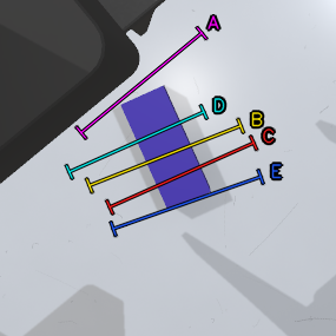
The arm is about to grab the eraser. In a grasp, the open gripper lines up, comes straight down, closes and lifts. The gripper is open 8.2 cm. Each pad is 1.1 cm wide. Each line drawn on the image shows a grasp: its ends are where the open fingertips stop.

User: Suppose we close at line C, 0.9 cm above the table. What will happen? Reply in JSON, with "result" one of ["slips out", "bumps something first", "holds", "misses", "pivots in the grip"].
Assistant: {"result": "holds"}
